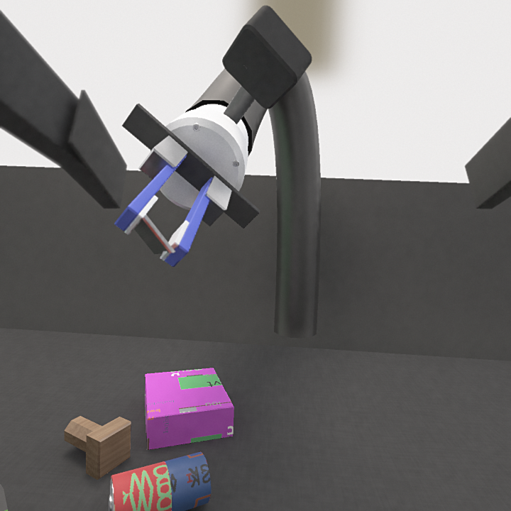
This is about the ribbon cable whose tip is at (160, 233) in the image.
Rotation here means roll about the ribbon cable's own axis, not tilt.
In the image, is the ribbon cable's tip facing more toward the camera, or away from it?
toward
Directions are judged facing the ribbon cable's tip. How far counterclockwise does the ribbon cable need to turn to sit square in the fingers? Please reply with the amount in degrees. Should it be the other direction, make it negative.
15
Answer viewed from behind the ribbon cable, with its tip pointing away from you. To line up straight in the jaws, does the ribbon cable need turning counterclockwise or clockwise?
clockwise
